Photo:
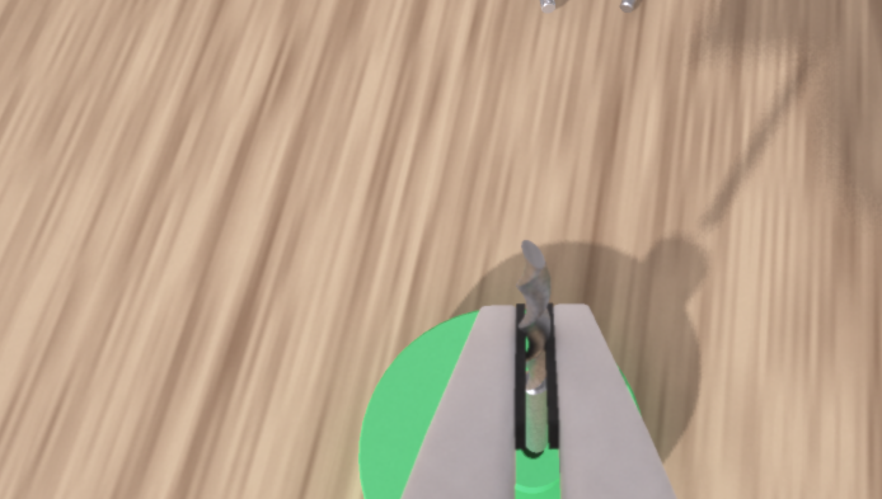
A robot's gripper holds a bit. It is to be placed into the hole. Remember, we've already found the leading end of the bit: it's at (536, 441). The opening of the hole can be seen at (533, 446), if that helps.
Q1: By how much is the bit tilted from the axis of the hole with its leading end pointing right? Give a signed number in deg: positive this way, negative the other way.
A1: 1

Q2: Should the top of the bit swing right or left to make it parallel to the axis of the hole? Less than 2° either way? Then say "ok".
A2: ok

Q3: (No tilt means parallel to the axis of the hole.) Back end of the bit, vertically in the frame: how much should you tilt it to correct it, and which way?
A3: 11°, down

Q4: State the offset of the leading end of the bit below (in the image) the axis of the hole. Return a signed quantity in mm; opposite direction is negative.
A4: 0.0
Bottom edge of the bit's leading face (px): (536, 453)
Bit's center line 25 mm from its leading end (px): (535, 383)
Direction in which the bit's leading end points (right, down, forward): [0.01, 0.53, 0.85]
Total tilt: 11°
